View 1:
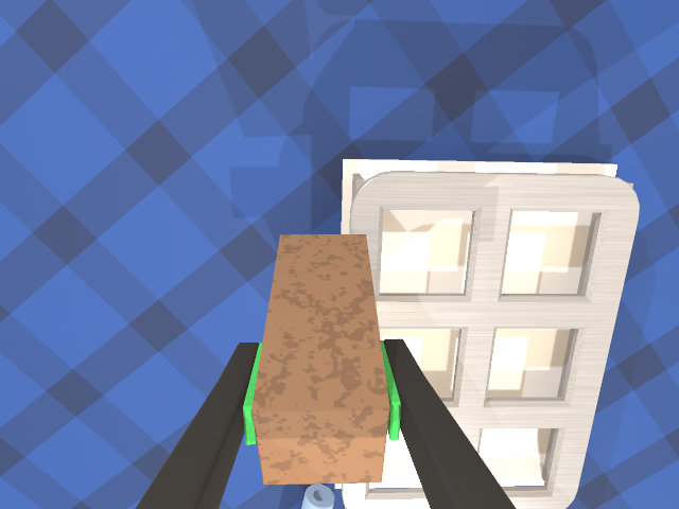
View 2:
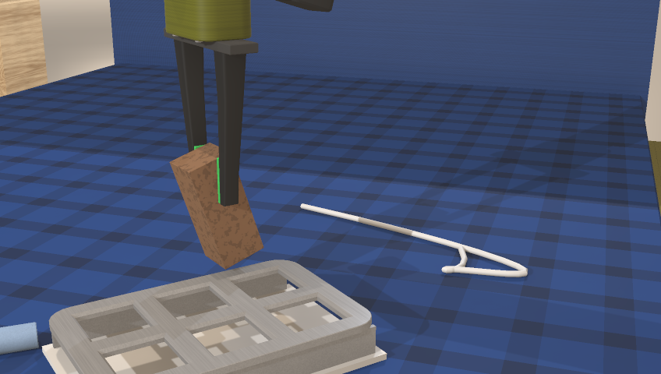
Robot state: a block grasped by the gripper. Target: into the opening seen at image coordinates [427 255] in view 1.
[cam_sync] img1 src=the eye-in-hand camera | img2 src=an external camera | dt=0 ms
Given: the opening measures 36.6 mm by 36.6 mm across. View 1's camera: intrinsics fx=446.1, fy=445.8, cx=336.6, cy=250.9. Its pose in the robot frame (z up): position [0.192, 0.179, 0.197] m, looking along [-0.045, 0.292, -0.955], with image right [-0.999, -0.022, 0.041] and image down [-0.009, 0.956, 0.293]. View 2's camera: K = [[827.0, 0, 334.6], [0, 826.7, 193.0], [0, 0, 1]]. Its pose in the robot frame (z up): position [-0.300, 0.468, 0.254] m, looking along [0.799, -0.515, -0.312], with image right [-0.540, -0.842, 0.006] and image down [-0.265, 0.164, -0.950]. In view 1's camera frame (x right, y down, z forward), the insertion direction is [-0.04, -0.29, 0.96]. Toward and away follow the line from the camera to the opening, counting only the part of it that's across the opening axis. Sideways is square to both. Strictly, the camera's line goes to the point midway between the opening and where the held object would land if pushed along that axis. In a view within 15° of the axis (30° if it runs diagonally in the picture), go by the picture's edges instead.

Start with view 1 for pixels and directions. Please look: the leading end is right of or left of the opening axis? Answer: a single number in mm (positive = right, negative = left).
-40

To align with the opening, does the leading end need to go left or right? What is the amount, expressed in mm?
40 mm right

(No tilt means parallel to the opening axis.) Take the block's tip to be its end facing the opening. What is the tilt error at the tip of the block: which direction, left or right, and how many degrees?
Right, 7°

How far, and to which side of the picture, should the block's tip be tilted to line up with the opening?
7° to the left

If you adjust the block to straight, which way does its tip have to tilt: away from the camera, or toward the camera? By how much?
Away from the camera, 16 degrees

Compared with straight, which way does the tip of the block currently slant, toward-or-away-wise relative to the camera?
Toward the camera

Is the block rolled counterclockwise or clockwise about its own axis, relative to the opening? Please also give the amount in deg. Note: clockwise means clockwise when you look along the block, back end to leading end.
1 deg counterclockwise
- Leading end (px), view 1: (323, 268)
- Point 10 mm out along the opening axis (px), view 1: (433, 263)
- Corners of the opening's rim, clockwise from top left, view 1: (384, 210), (476, 211), (467, 297), (379, 297)
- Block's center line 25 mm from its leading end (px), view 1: (323, 312)
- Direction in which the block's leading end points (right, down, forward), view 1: [-0.02, -0.56, 0.83]
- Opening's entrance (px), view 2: (267, 281)
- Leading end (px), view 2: (234, 251)
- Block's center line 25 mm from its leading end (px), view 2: (223, 221)
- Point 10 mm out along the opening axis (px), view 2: (266, 267)
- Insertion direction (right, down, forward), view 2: [-0.01, 0.95, 0.31]
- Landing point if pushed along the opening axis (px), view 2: (234, 261)
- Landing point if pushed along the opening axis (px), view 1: (323, 262)

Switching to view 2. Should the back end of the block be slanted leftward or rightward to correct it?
It should be slanted rightward.

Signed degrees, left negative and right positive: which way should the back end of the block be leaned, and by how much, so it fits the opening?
+16°

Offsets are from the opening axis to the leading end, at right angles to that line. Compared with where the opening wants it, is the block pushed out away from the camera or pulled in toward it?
Pushed out
